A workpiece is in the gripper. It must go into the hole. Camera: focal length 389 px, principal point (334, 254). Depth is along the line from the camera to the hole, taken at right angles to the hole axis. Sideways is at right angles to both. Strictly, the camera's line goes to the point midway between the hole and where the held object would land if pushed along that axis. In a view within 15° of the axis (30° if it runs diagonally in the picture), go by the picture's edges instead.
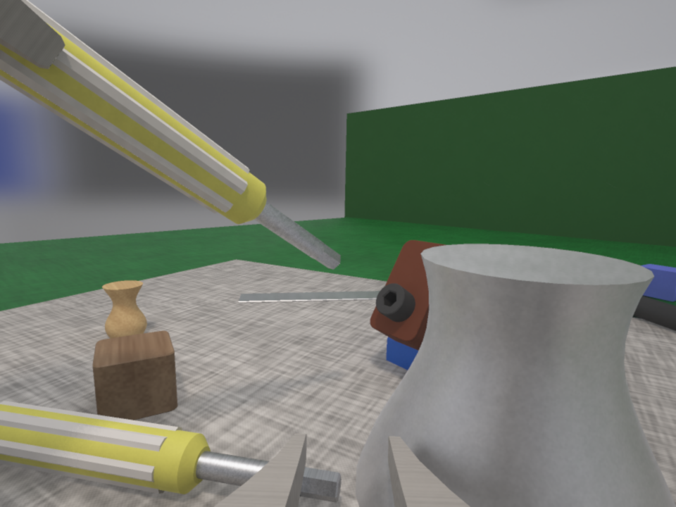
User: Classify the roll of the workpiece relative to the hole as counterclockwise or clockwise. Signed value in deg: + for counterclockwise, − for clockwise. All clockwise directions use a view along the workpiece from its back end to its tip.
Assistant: 0
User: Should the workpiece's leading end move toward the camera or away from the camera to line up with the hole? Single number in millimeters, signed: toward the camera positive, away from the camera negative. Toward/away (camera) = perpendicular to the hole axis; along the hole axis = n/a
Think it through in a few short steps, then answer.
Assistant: Tip at (334, 262), hole at (389, 298)
Gap along the axis ≈ 35.3 mm
Pushed straight in, it lands at (385, 297)
Its miss has a component of 3.7 px away from the camera
Scale that way ≈ 1.74 px/mm
Offset = 3.7 / 1.74 = 2.1 mm
Answer: 2.1
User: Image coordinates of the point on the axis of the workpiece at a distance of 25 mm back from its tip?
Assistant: (288, 230)
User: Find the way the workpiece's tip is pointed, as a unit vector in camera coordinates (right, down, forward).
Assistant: [0.64, 0.45, 0.63]
